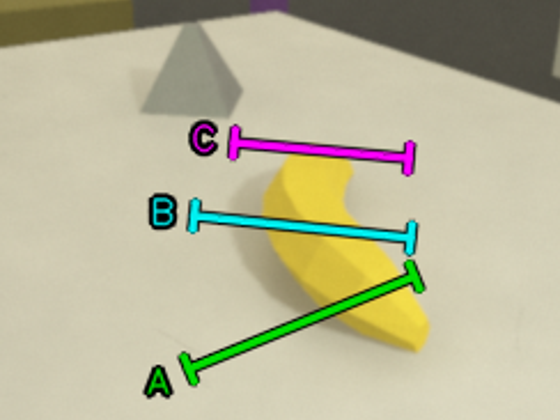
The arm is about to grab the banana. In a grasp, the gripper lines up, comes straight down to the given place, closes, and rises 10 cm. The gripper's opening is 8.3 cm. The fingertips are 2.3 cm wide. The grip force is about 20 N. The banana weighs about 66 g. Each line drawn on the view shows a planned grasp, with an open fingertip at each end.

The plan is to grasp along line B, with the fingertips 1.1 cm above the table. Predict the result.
It's held firmly, and lifts cleanly.
